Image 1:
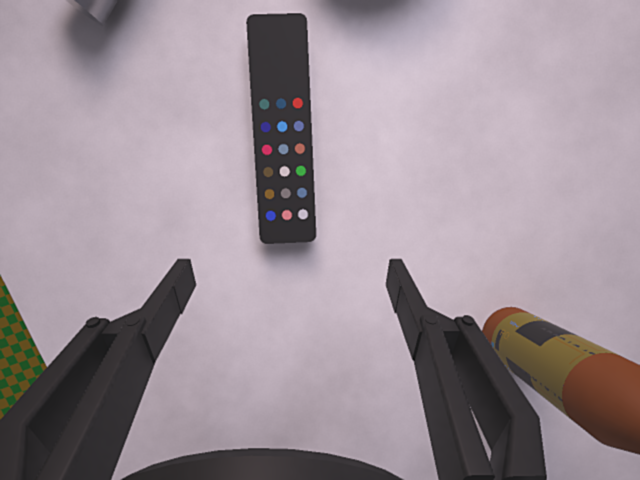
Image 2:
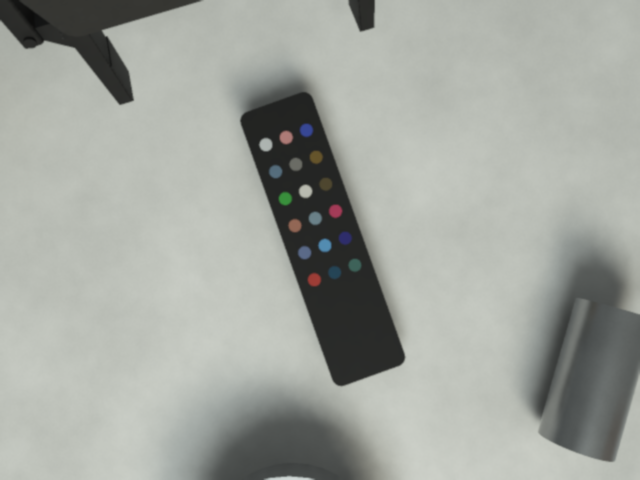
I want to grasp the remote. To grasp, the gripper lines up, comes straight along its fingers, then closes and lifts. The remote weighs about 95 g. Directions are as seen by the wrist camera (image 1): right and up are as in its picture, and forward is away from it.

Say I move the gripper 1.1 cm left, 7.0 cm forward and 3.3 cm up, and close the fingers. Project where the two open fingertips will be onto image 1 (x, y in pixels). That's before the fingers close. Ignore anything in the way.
(215, 219) and (352, 219)

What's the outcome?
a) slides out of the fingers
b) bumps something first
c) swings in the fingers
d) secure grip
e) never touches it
d

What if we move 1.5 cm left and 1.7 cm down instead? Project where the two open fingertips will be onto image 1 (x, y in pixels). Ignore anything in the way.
(166, 303) and (360, 303)

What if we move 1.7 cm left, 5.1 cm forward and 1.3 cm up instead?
(199, 245) and (347, 246)

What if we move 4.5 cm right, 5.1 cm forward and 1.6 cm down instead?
(287, 287) and (435, 286)
